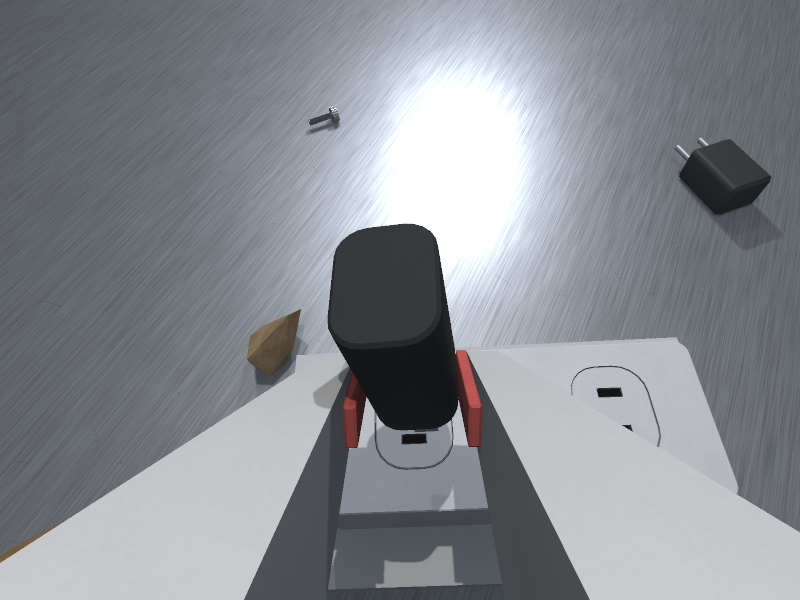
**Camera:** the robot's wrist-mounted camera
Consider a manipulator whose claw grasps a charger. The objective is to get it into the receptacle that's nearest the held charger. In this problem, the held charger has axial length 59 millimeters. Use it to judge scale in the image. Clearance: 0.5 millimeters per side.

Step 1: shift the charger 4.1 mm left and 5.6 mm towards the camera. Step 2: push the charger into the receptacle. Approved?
No. That move goes the wrong way. Tilt the charger's back end 6.7° right and 3.0° towards the camera, pivoting on its tip. Shift the charger 4.1 mm left and 5.6 mm away from the camera. Then guide it straight in.
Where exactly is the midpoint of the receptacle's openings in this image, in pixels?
(413, 419)
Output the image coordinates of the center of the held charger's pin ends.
(426, 406)
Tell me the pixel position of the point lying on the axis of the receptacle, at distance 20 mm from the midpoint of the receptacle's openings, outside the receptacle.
(411, 398)
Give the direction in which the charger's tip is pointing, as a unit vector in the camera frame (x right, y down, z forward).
[0.17, 0.55, 0.82]
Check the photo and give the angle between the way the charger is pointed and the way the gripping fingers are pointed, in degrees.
51.1
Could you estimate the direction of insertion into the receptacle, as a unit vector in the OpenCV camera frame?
[0.05, 0.52, 0.85]
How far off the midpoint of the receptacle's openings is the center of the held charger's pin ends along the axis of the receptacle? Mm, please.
28.7 mm
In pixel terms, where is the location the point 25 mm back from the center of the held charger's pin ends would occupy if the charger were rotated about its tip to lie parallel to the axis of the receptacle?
(425, 370)
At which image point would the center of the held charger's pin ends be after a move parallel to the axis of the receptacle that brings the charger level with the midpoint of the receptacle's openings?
(426, 436)
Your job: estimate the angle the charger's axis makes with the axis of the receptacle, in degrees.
7.3
